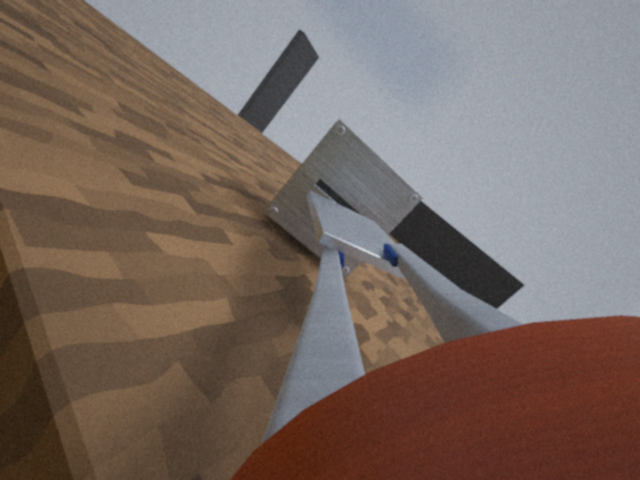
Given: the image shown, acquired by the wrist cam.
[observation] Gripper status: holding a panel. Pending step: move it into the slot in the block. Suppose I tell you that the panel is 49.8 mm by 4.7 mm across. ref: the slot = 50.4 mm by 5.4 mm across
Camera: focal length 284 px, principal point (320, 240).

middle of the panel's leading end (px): (341, 209)
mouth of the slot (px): (343, 204)
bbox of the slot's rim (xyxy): [314, 178, 371, 229]
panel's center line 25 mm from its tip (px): (349, 220)
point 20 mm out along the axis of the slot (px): (345, 209)
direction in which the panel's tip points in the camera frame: [-0.10, -0.36, 0.93]
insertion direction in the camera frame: [0.01, -0.27, 0.96]
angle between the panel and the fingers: 8 deg
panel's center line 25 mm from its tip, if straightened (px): (344, 216)
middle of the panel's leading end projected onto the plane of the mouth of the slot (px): (340, 205)
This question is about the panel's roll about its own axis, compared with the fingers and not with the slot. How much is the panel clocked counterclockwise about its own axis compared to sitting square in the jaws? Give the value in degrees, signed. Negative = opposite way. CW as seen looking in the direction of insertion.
-28
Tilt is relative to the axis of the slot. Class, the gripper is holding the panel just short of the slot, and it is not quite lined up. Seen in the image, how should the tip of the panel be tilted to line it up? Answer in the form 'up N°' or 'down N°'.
down 5°
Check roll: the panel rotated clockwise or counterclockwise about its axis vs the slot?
counterclockwise
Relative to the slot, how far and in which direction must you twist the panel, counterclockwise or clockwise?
Twist it 14° clockwise.
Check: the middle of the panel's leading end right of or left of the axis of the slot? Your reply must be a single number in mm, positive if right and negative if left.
-3
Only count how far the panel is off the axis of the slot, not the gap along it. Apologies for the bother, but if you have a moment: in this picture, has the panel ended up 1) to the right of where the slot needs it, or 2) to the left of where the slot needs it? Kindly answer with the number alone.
2
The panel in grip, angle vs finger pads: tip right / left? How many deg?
6 deg left
